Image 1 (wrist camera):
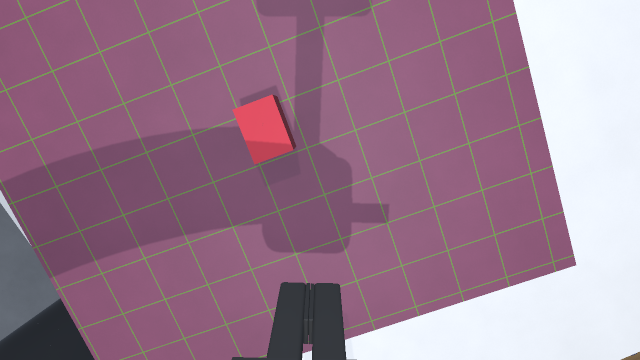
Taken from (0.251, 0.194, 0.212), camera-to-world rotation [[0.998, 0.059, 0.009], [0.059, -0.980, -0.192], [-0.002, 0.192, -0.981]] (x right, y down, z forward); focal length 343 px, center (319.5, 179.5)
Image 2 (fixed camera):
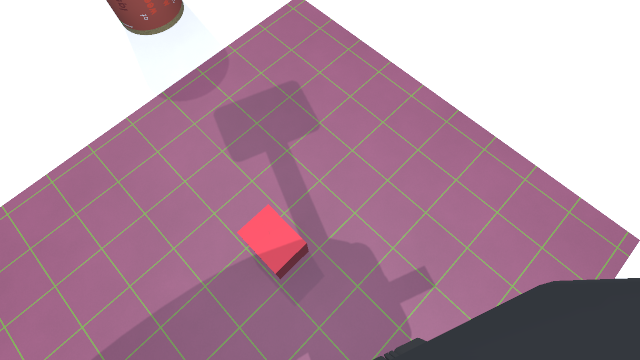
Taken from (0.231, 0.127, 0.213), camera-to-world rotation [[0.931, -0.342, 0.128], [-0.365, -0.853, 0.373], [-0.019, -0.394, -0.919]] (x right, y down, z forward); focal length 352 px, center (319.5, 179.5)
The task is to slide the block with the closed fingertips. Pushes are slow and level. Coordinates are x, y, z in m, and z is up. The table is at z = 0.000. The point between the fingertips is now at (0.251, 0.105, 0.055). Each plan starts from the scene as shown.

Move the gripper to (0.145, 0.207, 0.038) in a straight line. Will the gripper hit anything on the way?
No

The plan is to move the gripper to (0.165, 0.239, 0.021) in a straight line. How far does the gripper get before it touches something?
All the way

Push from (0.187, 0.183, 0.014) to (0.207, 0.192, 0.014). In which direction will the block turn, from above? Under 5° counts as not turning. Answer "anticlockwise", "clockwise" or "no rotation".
clockwise

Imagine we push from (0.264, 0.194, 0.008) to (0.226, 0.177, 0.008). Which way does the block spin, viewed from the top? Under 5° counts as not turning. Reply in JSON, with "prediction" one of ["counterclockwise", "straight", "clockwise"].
{"prediction": "clockwise"}

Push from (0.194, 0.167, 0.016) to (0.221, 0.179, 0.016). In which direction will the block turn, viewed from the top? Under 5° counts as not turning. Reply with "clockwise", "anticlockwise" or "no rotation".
anticlockwise

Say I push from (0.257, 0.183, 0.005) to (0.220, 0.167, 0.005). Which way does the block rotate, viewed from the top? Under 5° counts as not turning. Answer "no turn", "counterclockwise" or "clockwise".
clockwise

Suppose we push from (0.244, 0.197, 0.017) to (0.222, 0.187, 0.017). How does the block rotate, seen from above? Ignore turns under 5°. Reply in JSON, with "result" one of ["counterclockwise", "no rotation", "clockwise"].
{"result": "counterclockwise"}

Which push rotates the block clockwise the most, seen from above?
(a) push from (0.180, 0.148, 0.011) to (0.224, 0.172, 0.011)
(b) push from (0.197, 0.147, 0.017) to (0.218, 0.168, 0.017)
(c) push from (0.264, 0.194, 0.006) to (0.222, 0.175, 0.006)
(c)

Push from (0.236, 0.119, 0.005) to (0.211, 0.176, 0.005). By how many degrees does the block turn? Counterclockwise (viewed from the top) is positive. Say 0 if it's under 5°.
-25
